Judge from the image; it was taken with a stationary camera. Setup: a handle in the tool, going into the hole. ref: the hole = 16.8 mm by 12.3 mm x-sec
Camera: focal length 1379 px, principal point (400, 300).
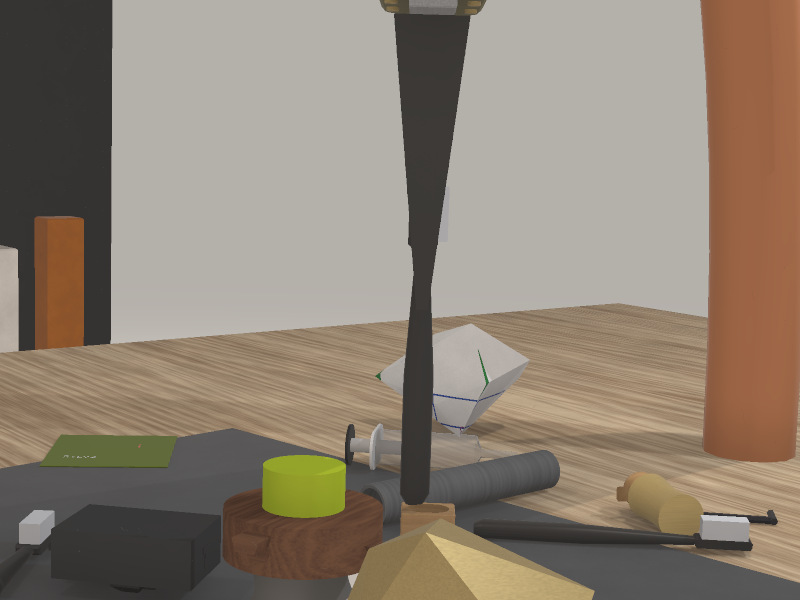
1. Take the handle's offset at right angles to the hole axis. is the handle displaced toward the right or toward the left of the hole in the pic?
toward the left
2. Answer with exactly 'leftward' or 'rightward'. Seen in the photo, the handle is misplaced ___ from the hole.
leftward
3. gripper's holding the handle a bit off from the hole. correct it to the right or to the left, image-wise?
to the right
